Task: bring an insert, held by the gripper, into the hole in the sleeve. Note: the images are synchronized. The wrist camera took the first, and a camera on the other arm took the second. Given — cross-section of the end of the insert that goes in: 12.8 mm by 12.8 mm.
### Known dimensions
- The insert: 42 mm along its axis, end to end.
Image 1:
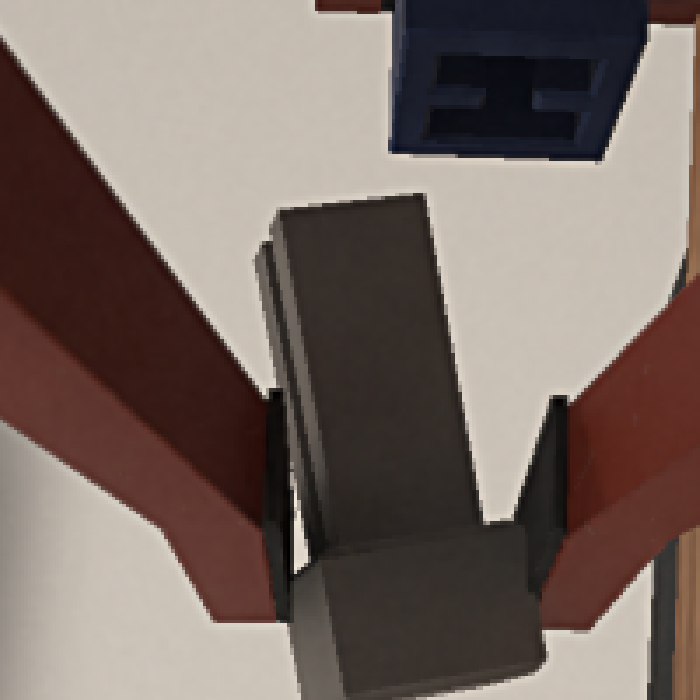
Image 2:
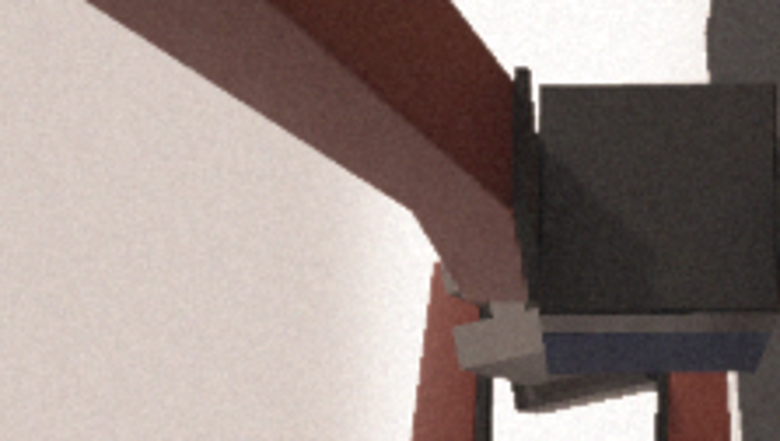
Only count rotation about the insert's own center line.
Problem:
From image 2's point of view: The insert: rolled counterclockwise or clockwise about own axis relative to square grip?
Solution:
counterclockwise
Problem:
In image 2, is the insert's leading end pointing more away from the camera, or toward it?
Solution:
toward
